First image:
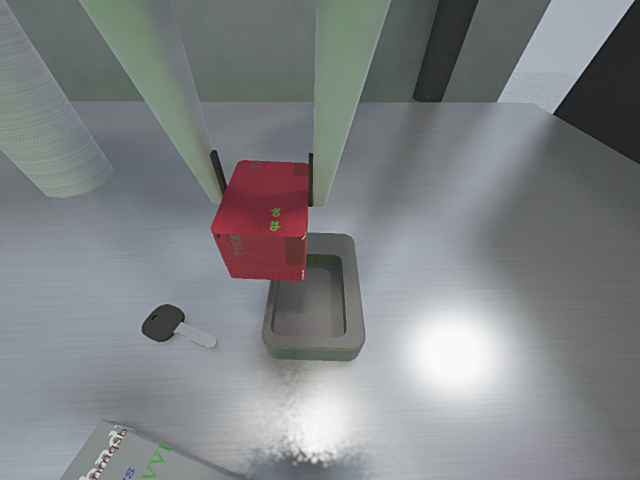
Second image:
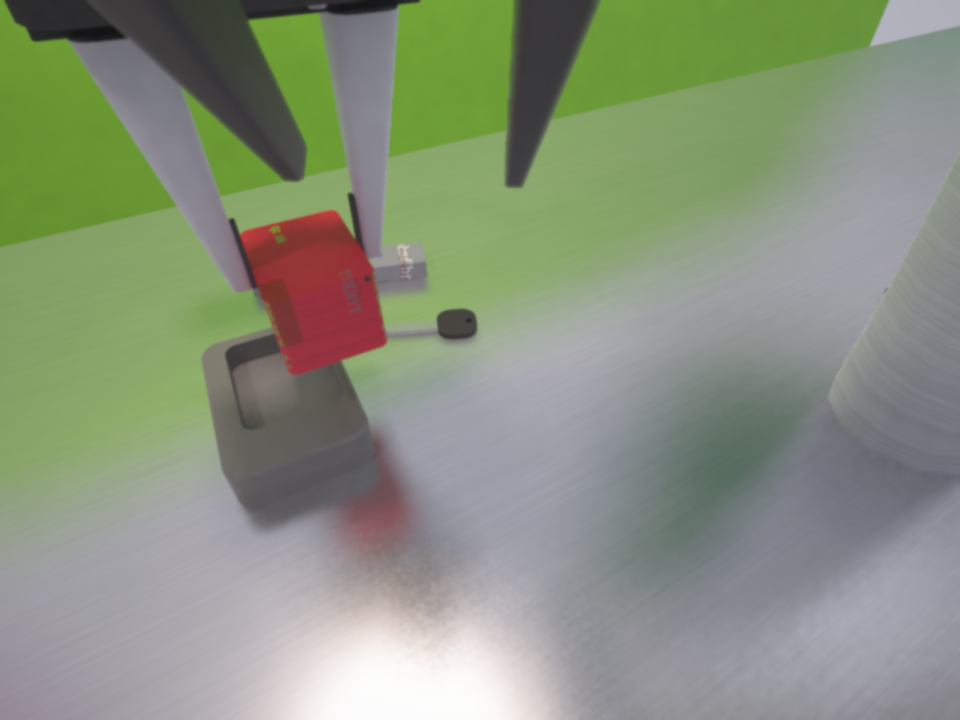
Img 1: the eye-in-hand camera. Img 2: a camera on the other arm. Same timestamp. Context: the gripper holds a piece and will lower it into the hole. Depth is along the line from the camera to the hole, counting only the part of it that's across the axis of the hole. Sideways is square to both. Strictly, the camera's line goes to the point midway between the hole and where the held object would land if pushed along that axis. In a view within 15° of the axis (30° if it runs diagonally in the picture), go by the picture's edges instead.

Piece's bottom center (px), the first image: (273, 239)
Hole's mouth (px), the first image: (310, 290)
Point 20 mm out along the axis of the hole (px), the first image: (310, 273)
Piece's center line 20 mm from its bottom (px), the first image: (270, 215)
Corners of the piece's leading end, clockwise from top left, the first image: (248, 206), (308, 209), (304, 281), (227, 278)
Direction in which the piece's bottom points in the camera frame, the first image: [-0.03, 0.66, 0.75]
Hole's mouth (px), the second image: (282, 372)
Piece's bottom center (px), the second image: (323, 321)
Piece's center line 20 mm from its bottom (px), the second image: (313, 283)
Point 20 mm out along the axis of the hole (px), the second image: (271, 341)
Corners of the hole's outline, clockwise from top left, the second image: (223, 348), (313, 322), (346, 398), (243, 433)
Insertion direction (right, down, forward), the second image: [0.00, 0.73, 0.68]
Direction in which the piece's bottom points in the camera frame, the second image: [0.02, 0.74, 0.67]
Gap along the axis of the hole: 34 mm
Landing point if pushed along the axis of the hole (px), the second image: (337, 376)
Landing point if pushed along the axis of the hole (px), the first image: (278, 270)

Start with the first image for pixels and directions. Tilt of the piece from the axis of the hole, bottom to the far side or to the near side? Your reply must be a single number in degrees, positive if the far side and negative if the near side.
+1

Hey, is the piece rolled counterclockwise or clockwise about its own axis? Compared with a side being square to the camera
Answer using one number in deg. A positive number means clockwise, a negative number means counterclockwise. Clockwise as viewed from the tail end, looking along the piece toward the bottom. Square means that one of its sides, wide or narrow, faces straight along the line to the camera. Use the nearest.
+13

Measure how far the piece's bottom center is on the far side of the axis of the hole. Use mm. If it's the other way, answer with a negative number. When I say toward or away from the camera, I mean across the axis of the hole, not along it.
+18

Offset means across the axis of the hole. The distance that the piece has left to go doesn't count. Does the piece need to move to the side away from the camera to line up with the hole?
No

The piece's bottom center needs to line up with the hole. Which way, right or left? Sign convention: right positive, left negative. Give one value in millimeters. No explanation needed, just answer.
+21
